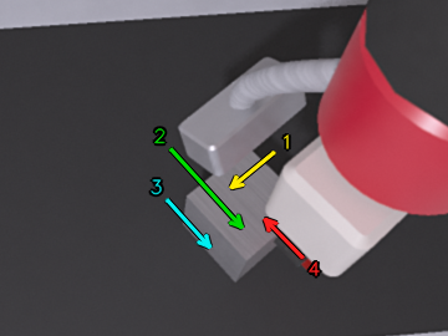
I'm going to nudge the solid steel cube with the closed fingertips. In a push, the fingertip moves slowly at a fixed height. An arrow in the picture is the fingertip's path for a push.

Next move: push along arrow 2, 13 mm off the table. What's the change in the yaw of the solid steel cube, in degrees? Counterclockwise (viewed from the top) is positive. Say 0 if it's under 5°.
0
